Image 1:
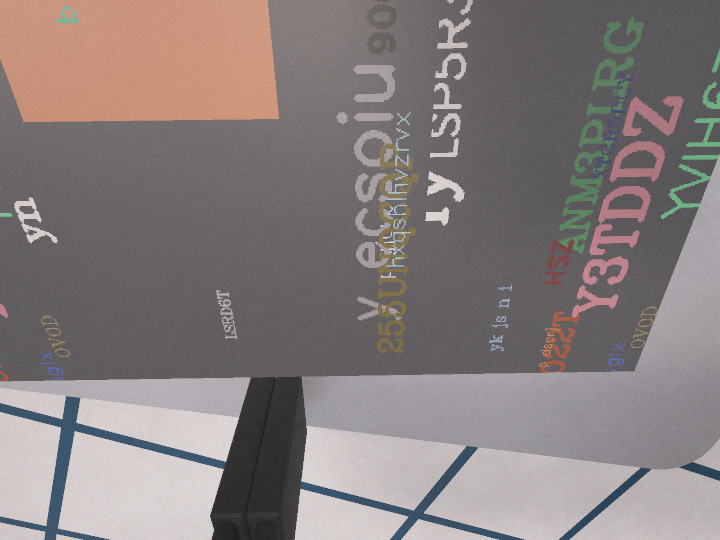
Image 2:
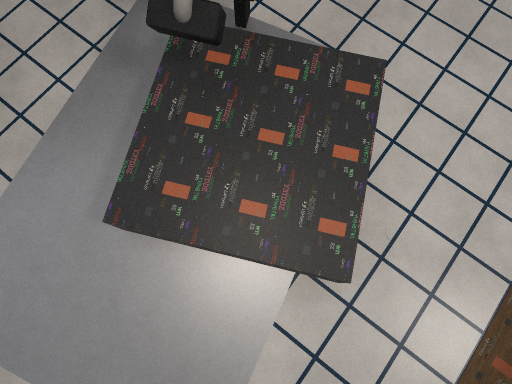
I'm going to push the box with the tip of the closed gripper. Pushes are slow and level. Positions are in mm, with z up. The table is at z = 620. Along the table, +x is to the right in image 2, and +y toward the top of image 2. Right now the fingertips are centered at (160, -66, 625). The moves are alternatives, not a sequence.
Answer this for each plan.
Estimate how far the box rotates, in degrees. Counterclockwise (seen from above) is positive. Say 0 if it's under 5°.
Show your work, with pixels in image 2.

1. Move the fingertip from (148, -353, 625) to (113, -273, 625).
Center of mass: (254, 145)
Path: (226, 276) to (193, 193)
Looking along the push, its line passes 73 mm left of the center of mass.
Pushing on the left turns it clockwise.
Answer: -20

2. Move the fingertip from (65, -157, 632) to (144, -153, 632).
Center of mass: (254, 145)
Path: (152, 86) to (226, 83)
Looking along the push, its line passes 77 mm left of the center of mass.
Pushing on the left turns it clockwise.
Answer: -18

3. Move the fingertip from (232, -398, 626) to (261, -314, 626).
Center of mass: (254, 145)
Path: (319, 328) to (344, 235)
Looking along the push, its line passes 110 mm right of the center of mass.
Pushing on the right turns it counterclockwise.
Answer: 15

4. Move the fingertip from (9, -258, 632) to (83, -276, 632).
Center of mass: (254, 145)
Path: (87, 176) to (161, 194)
Looking along the push, its line passes 67 mm right of the center of mass.
Pushing on the right turns it counterclockwise.
Answer: 7

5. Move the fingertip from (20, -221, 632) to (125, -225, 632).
Center of mass: (254, 145)
Path: (103, 142) to (206, 146)
Looking along the push, its line passes 1 mm left of the center of mass.
That leaves almost no lever to turn it.
Answer: 0

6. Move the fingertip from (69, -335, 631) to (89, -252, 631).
Center of mass: (254, 145)
Path: (142, 256) to (169, 171)
Looking along the push, its line passes 76 mm left of the center of mass.
Pushing on the left turns it clockwise.
Answer: -18

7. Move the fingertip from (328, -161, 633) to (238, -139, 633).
Center of mass: (254, 145)
Path: (399, 89) to (314, 71)
Looking along the push, its line passes 102 mm right of the center of mass.
Pushing on the right turns it counterclockwise.
Answer: 18

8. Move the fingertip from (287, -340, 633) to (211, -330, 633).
Center of mass: (254, 145)
Path: (377, 262) to (294, 250)
Looking along the push, its line passes 95 mm left of the center of mass.
Pushing on the left turns it clockwise.
Answer: -14
